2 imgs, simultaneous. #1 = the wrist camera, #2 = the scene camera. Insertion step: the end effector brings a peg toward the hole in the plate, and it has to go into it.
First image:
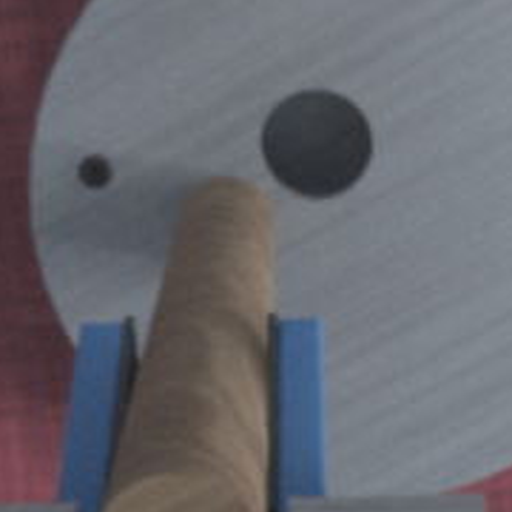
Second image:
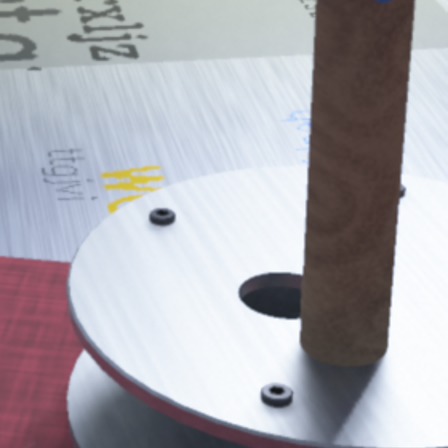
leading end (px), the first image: (226, 223)
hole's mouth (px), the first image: (316, 145)
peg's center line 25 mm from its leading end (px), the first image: (217, 285)
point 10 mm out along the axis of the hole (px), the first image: (317, 166)
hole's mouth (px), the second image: (285, 295)
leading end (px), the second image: (343, 342)
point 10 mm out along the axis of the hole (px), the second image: (289, 231)
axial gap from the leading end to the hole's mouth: 0.3 mm
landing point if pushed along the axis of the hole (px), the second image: (343, 344)
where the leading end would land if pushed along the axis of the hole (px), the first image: (226, 222)
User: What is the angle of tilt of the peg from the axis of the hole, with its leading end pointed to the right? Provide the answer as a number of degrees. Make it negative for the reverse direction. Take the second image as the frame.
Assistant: 1
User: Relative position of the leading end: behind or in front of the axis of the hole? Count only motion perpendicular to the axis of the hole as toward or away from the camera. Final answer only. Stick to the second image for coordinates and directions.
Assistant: in front
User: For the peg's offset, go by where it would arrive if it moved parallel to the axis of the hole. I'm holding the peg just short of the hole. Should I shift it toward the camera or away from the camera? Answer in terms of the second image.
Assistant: I should shift it away from the camera.
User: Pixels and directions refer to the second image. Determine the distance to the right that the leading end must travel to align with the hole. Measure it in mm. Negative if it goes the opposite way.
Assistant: -8.0
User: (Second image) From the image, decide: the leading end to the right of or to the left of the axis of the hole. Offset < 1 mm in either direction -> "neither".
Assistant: right
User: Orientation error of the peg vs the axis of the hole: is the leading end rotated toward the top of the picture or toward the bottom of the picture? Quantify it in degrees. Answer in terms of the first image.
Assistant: down, 1°
